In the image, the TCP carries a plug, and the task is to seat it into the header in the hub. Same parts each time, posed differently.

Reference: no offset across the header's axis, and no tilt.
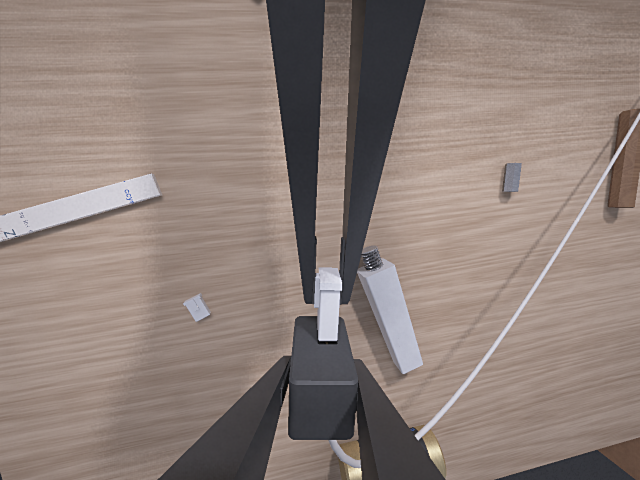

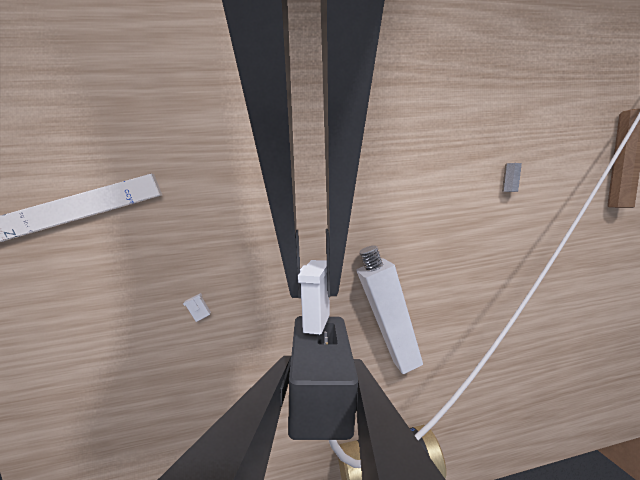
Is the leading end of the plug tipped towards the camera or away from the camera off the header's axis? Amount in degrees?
1° away
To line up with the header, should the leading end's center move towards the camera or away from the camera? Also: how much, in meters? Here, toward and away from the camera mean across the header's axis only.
0.0002 m away
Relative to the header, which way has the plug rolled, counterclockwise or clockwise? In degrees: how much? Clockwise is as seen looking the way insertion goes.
16° clockwise
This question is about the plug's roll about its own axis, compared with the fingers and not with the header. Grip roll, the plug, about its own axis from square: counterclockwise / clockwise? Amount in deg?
16° clockwise
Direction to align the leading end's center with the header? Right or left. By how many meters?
0.0030 m right
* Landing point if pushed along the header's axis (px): (316, 332)
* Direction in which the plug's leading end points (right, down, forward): [0.02, 0.97, 0.23]

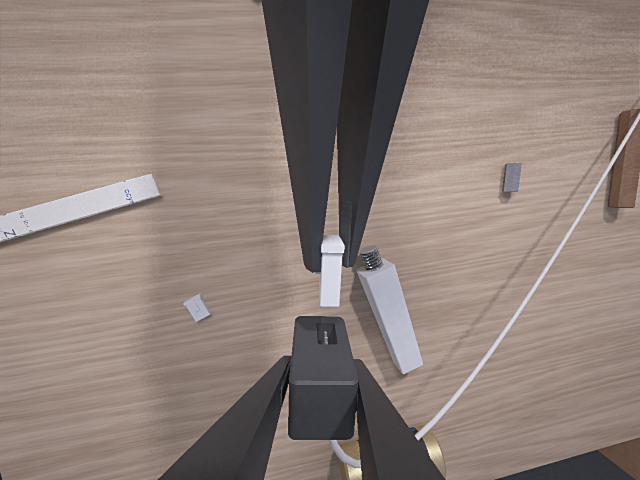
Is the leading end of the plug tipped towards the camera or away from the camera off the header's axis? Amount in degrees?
0°
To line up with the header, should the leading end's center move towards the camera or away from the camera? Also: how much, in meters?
0.0000 m
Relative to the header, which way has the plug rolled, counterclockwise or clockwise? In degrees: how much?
0°
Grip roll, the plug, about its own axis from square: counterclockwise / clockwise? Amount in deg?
28° clockwise
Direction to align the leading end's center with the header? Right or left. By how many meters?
0.0000 m
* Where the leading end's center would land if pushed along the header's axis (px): (326, 333)
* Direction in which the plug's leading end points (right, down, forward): [-0.04, 0.98, 0.20]

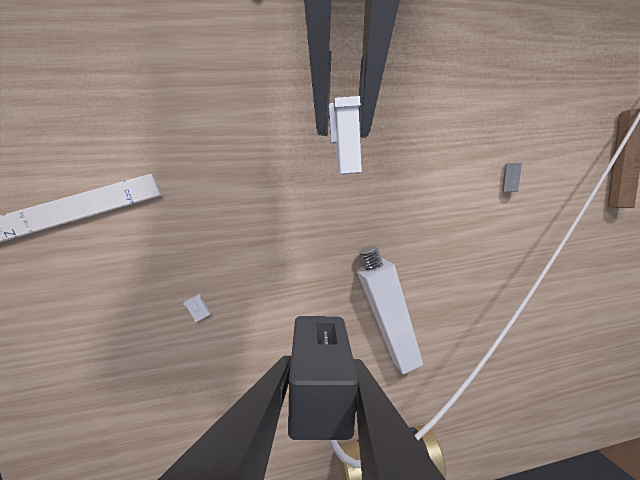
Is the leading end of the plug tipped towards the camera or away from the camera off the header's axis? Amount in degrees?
1° away
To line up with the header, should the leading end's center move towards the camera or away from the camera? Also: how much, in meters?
0.0003 m towards
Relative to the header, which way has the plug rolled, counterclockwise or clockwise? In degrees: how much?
2° clockwise
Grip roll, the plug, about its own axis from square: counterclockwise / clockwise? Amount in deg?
0°
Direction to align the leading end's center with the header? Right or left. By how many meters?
0.0038 m left
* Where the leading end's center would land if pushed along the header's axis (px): (338, 333)
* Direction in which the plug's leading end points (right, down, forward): [0.08, 0.97, 0.22]

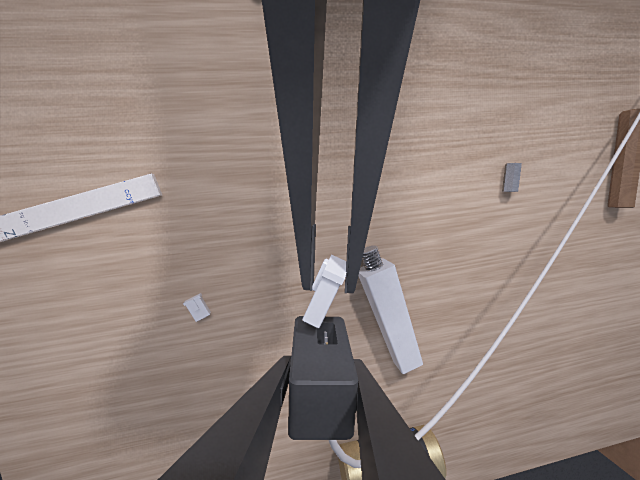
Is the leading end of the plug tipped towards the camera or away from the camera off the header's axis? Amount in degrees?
6° away
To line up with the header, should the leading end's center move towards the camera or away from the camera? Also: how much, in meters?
0.0019 m towards
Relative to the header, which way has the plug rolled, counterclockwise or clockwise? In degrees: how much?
12° clockwise
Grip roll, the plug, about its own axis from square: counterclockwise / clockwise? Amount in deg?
5° clockwise
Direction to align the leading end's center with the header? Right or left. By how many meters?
0.0040 m right
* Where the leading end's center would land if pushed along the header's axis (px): (313, 329)
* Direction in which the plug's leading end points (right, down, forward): [-0.39, 0.88, 0.28]

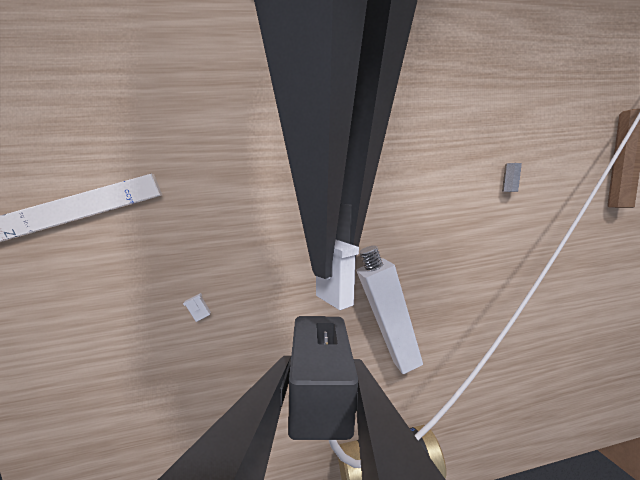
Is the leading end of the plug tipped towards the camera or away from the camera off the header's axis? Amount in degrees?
2° away
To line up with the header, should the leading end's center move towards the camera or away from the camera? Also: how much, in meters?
0.0010 m towards
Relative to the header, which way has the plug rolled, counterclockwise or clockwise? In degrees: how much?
34° counterclockwise
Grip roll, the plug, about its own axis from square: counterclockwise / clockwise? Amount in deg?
12° clockwise
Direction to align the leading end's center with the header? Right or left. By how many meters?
0.0018 m left
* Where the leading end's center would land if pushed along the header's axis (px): (332, 331)
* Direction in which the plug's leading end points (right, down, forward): [-0.01, 0.97, 0.24]

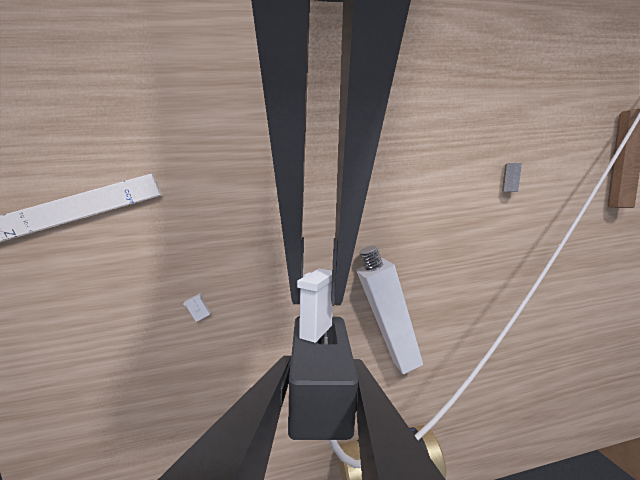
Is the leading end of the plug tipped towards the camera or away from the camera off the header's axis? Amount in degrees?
1° towards
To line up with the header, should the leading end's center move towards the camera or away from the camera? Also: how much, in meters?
0.0001 m away
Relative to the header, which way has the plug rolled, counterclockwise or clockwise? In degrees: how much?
28° clockwise
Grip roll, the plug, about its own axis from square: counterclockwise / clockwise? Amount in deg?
28° clockwise
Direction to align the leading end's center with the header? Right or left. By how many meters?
0.0031 m right
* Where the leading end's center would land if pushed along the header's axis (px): (316, 332)
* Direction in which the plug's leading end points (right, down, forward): [-0.04, 0.98, 0.18]
